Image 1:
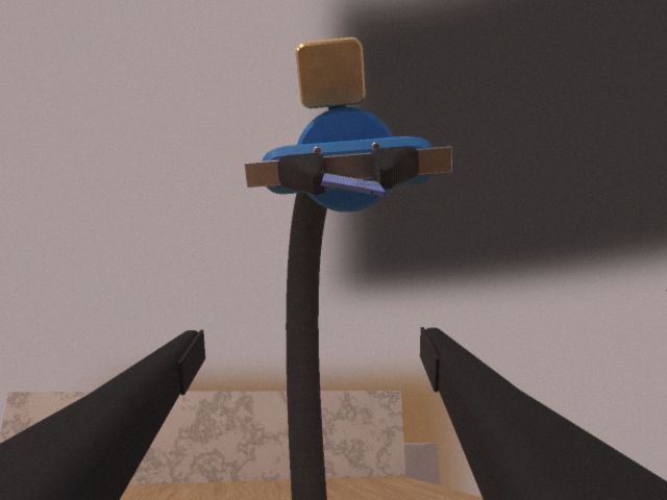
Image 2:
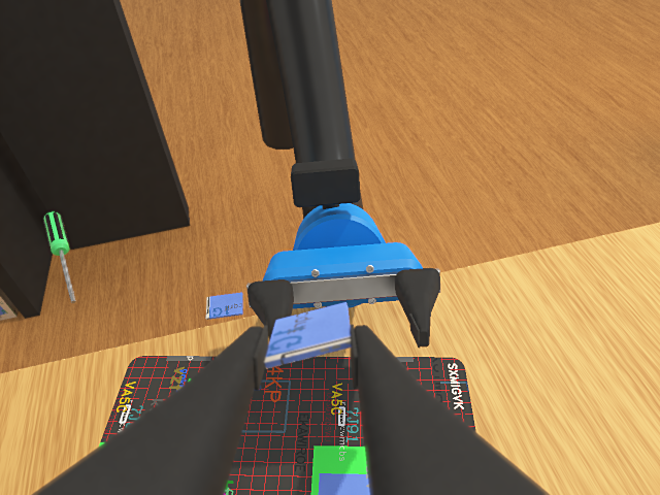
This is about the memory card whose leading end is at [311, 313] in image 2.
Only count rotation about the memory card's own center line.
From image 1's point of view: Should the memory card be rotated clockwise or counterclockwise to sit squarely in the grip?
counterclockwise
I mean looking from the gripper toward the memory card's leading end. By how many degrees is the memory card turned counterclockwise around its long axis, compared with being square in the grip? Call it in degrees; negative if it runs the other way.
14
